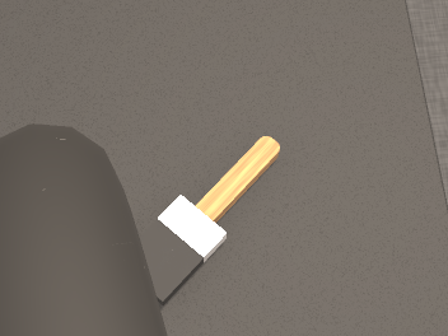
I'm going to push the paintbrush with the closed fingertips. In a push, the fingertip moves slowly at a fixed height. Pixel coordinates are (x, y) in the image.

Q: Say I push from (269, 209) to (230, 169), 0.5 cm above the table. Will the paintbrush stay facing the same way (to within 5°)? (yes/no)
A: no
